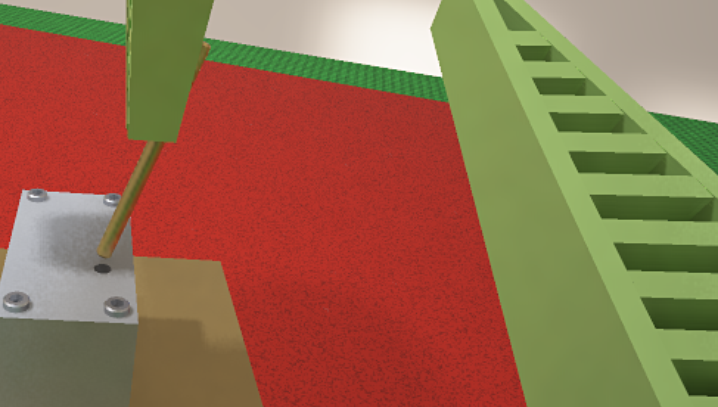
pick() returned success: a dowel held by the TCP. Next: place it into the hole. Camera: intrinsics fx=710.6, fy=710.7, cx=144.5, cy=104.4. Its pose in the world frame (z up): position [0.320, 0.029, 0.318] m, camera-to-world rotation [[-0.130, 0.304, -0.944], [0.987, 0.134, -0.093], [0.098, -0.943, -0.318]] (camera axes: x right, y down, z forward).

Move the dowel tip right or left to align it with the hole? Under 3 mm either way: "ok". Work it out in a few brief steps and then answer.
Bottom at (102, 255), hole at (102, 268)
Gap along the axis ≈ 3.2 mm
Pushed straight in, it lands at (101, 264)
Its miss has a component of 1.3 px left
Scale that way ≈ 3.45 px/mm
Offset = 1.3 / 3.45 = 0.4 mm
Answer: ok
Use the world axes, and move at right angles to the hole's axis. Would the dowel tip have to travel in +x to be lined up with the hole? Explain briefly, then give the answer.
Move right ≈ 0.4 mm, along [-0.14, 0.99, 0.00]
Move away from the camera ≈ -2.1 mm, along [-0.99, -0.14, 0.00]
x: 0.4 × -0.14 + -2.1 × -0.99 = 2.0 mm
Answer: Yes
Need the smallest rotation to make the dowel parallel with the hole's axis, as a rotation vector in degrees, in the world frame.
[18, 8, 0]
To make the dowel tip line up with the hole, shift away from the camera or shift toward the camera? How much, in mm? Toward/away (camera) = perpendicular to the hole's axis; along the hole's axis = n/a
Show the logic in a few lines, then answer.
Bottom at (102, 255), hole at (102, 268)
Gap along the axis ≈ 3.2 mm
Pushed straight in, it lands at (101, 264)
Its miss has a component of 3.8 px away from the camera
Scale that way ≈ 1.86 px/mm
Offset = 3.8 / 1.86 = 2.0 mm
Answer: Toward, 2.0 mm
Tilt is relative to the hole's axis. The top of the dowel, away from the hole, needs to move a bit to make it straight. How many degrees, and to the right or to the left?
19° to the left
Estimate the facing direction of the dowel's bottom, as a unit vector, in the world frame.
[0.14, -0.31, -0.94]
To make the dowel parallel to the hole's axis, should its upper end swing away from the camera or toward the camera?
Toward
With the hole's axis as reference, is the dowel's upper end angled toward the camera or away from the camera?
Away
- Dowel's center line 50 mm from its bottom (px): (175, 101)
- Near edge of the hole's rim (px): (102, 273)
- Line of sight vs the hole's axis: 58 degrees
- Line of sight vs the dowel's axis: 67 degrees
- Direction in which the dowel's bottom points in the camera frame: [-0.41, 0.89, 0.19]
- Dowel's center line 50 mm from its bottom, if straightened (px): (117, 91)
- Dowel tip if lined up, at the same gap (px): (103, 259)
